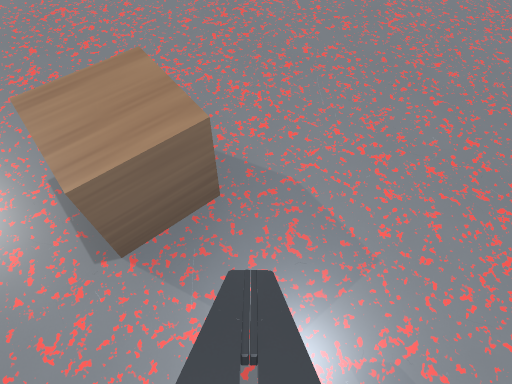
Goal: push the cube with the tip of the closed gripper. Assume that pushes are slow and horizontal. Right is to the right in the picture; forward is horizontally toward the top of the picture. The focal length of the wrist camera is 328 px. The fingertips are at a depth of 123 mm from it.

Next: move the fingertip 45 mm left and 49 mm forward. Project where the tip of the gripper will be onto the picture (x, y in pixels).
(151, 167)

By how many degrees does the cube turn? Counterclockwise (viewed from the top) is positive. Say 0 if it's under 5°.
0

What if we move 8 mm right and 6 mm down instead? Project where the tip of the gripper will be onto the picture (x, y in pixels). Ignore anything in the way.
(270, 278)

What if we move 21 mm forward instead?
(251, 222)

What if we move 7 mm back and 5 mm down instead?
(250, 297)
